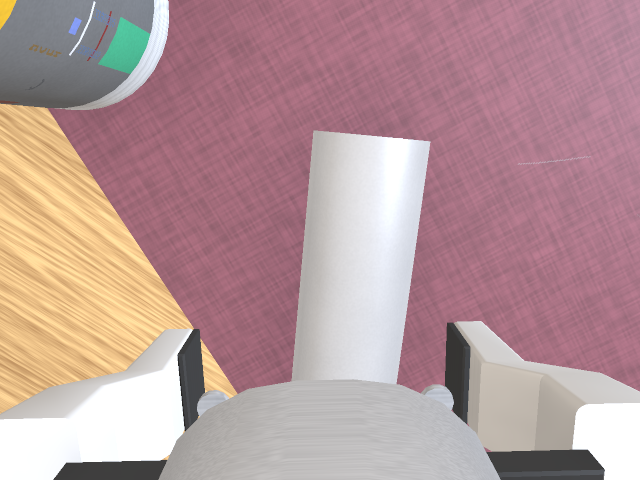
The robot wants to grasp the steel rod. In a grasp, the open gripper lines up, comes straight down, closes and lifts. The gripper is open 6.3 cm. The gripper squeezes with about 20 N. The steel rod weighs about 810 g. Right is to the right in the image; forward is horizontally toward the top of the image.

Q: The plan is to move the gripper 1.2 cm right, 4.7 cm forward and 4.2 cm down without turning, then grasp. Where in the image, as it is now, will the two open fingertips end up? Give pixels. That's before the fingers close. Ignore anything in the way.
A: [261, 169] and [456, 164]

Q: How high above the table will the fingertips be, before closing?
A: 1.3 cm

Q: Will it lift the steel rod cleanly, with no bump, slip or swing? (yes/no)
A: no

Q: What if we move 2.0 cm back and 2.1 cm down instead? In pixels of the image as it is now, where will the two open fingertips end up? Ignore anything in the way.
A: [222, 391] and [424, 386]

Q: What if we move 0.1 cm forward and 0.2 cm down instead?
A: [204, 357] and [443, 351]
